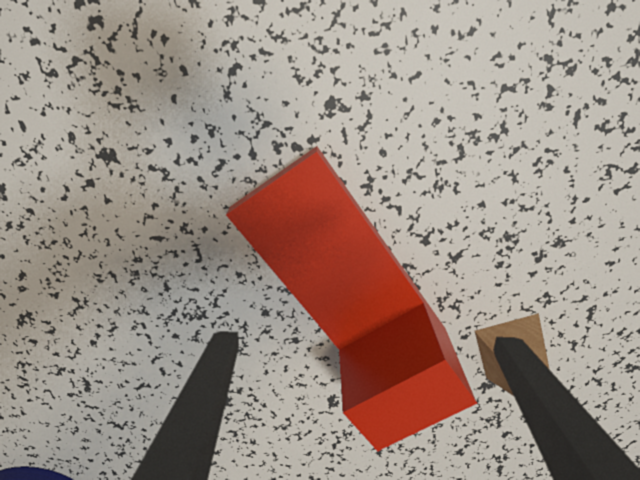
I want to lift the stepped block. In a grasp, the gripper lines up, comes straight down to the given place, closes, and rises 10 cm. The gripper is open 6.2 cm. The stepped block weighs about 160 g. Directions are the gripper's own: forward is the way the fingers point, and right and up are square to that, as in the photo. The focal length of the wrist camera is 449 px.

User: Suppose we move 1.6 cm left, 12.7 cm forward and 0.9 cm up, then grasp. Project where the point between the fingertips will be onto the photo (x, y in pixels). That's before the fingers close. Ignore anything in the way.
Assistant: (311, 165)

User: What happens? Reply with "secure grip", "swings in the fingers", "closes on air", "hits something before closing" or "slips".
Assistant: slips

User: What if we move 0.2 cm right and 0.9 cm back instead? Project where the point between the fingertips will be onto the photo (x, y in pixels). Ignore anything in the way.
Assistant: (381, 366)

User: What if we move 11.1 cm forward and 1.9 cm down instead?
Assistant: (343, 230)

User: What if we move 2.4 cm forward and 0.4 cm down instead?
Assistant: (358, 301)
